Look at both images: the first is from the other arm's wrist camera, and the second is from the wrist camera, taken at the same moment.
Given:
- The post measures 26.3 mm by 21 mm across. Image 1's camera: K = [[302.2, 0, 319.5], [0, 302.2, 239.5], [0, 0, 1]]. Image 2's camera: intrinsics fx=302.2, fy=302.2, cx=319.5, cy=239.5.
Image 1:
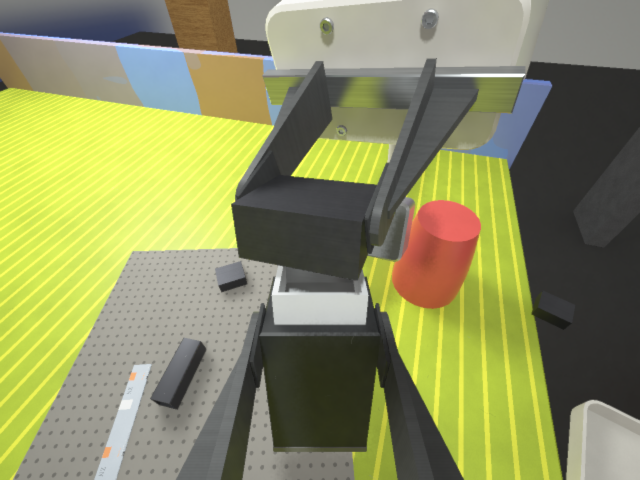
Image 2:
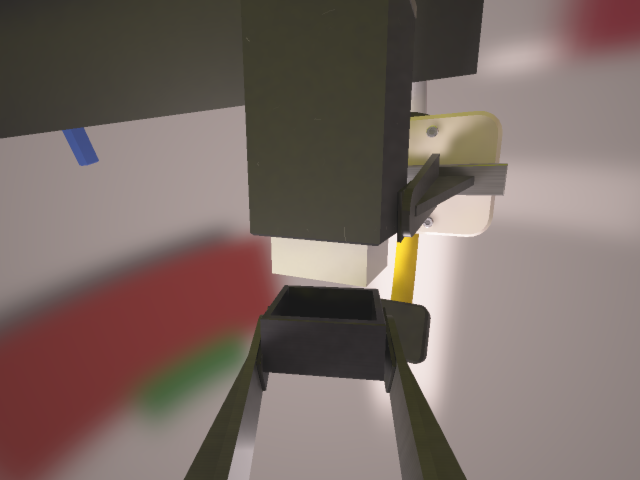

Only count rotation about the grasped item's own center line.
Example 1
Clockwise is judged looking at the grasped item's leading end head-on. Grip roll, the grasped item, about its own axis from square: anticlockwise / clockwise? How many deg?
6 degrees clockwise
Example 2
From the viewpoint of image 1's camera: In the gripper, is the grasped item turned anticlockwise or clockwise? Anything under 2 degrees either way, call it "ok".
anticlockwise
